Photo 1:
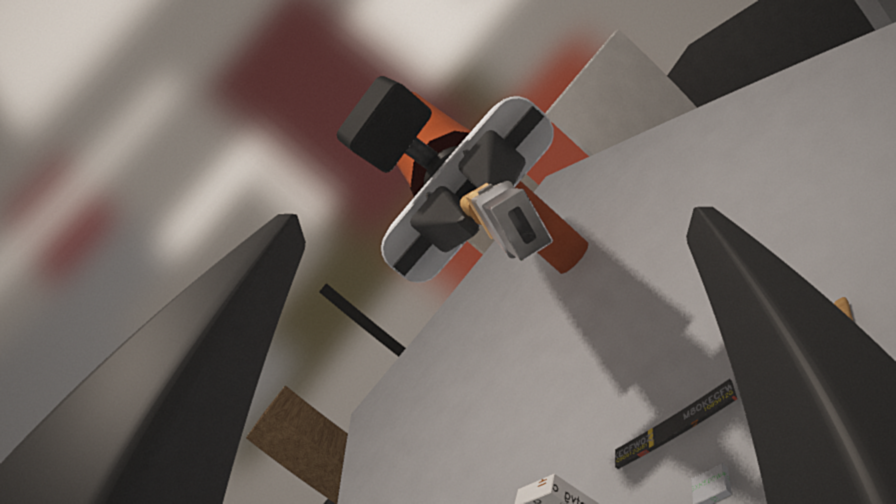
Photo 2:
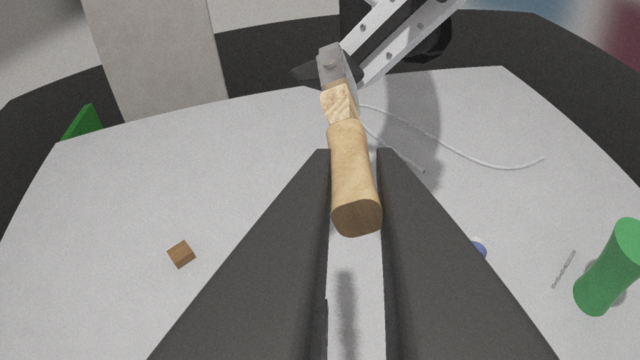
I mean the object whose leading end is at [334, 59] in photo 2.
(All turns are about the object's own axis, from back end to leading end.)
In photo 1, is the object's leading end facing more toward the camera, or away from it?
toward

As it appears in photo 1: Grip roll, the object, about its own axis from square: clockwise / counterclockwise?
clockwise
